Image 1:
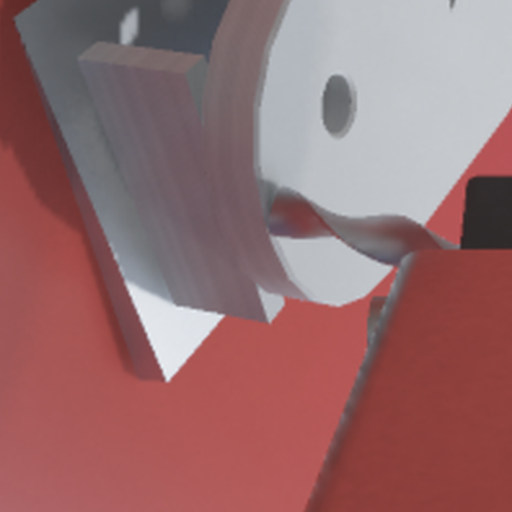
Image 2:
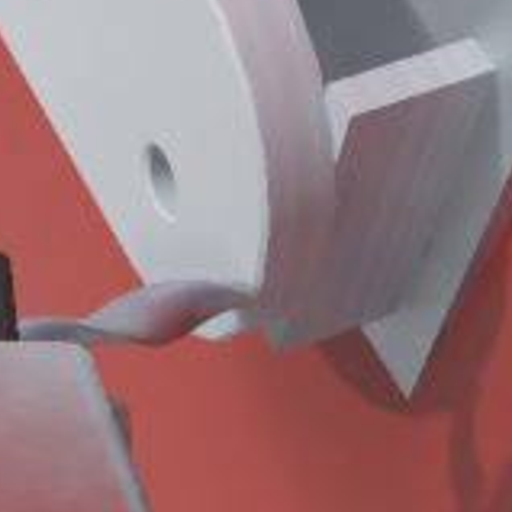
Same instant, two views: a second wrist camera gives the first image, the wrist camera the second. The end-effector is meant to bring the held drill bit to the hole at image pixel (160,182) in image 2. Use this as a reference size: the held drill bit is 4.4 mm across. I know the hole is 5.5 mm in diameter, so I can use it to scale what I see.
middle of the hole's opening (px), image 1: [339, 104]
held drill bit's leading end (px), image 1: [276, 210]
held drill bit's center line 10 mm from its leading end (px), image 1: [382, 237]
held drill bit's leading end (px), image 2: [240, 294]
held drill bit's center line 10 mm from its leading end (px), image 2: [113, 326]
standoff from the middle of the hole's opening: 0.3 mm
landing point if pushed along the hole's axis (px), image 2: [244, 292]
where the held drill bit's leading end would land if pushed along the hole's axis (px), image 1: [273, 209]
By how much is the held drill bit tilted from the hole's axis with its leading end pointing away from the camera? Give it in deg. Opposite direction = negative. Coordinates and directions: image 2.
5
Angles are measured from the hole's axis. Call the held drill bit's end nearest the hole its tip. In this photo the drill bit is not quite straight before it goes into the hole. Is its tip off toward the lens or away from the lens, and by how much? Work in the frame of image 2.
Away from the lens, 5°
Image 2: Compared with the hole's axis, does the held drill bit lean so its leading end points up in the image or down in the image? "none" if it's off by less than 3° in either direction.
down
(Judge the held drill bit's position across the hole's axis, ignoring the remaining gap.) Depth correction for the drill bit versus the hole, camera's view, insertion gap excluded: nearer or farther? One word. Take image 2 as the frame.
farther
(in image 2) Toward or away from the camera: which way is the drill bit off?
Toward the camera
